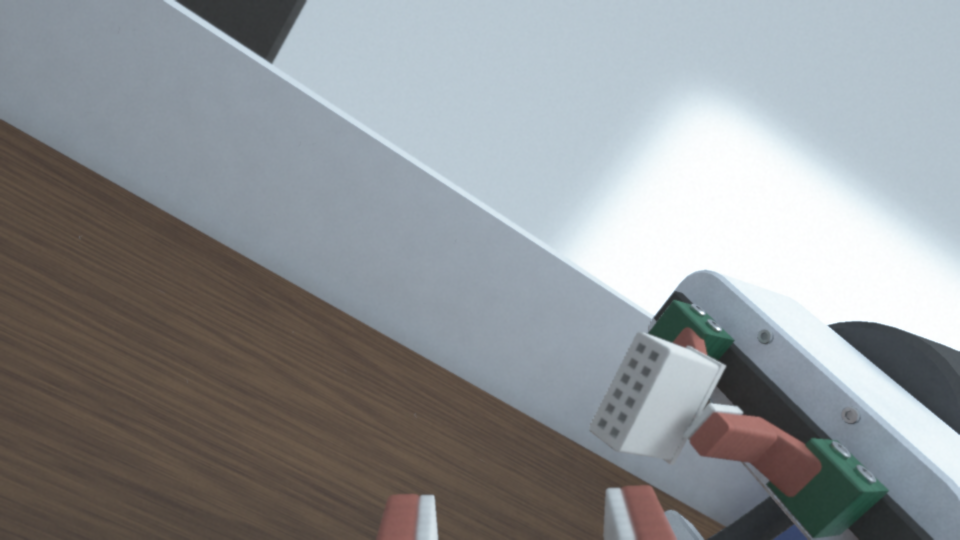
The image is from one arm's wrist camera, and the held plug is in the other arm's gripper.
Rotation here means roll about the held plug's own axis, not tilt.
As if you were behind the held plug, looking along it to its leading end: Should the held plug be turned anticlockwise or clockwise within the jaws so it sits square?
anticlockwise
